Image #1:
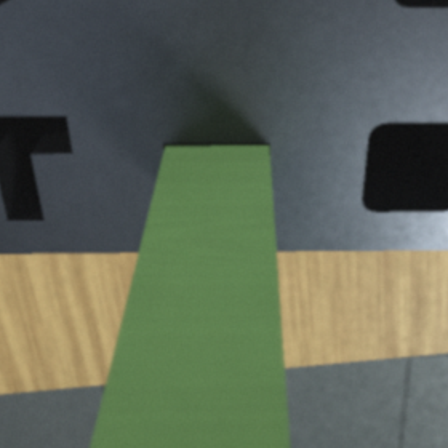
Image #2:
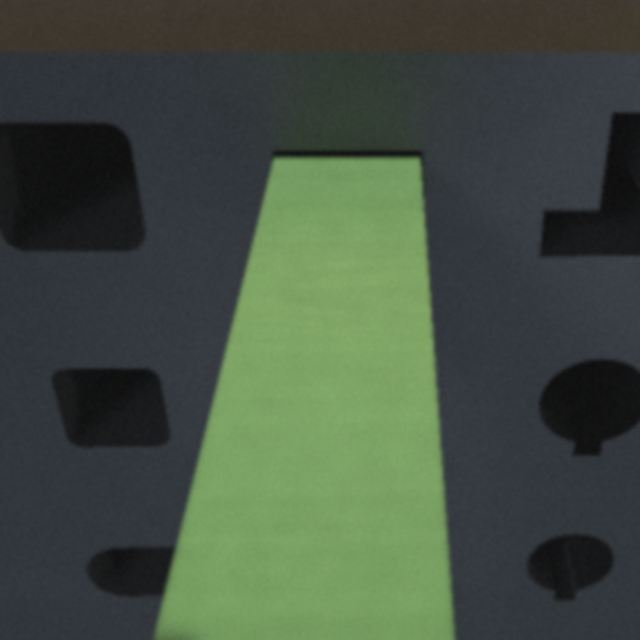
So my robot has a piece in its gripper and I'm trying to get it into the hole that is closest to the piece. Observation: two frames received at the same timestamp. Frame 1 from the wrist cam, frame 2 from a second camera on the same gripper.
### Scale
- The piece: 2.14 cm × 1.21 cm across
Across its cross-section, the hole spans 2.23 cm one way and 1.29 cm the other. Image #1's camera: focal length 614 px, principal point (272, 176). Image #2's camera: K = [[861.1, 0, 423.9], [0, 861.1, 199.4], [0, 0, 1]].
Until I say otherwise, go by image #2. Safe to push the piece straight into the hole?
Yes. It's lined up and straight, so slide it straight in.

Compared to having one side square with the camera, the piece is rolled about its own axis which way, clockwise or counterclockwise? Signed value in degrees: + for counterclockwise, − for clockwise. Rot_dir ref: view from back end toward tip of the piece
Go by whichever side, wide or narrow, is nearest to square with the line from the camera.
6
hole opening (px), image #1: (217, 170)
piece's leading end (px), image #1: (218, 171)
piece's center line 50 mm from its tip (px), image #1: (204, 346)
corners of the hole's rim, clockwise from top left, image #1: (163, 143), (270, 142), (269, 195), (167, 196)
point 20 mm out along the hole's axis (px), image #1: (213, 223)
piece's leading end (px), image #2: (348, 194)
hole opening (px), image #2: (349, 188)
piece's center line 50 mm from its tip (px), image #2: (328, 439)
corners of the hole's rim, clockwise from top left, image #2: (272, 150), (423, 150), (422, 224), (278, 225)
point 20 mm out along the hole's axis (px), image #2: (343, 262)
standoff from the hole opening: 1.1 mm
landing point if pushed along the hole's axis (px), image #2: (348, 190)
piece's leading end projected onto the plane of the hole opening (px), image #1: (218, 168)
